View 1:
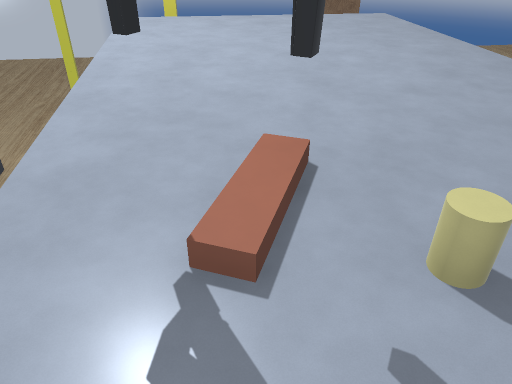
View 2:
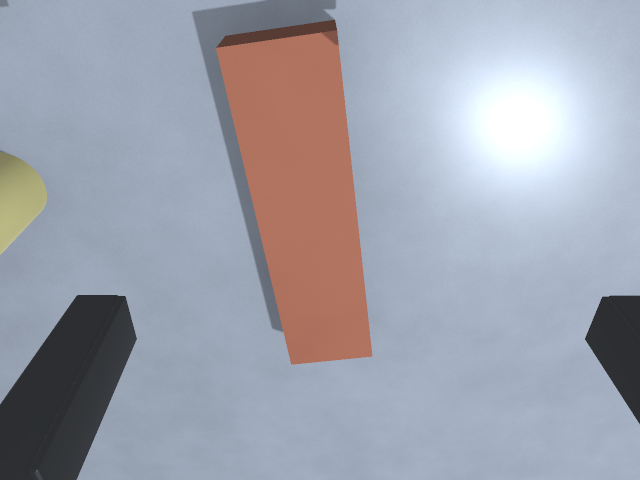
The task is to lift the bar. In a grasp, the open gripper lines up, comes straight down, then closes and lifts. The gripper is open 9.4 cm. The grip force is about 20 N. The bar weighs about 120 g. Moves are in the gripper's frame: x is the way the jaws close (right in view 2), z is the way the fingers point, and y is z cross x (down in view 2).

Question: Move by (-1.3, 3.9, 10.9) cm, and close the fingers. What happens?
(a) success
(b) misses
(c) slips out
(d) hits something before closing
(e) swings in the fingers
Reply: a
